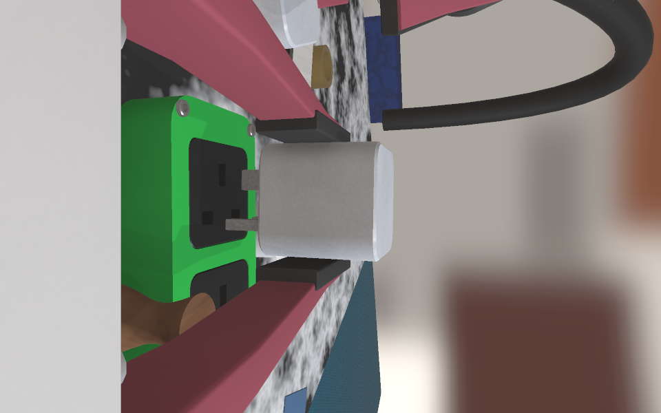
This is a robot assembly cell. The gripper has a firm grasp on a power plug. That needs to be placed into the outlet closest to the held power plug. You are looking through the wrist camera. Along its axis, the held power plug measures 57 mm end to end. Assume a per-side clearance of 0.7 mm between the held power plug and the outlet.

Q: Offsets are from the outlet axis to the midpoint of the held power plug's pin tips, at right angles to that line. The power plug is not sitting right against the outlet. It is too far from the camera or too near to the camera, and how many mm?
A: Too far from the camera, by 1 mm.

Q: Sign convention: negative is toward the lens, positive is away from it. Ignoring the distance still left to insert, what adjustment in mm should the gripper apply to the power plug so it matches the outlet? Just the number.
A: -1

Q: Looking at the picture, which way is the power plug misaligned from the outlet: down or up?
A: Down

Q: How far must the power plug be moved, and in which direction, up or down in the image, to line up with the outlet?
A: 2 mm up

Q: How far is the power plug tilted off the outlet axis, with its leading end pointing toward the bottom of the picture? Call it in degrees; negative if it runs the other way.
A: -1

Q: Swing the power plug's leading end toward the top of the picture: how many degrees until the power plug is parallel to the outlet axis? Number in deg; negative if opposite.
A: -1

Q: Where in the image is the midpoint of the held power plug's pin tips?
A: x=242, y=198

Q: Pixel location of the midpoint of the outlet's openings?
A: x=222, y=193

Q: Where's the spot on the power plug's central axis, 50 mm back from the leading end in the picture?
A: x=366, y=201

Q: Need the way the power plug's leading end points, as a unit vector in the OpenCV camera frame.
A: [-0.96, -0.02, 0.27]

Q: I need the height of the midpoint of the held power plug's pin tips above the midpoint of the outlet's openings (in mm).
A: 8 mm

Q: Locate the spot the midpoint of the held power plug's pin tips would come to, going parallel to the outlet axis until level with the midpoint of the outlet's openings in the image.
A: x=223, y=198
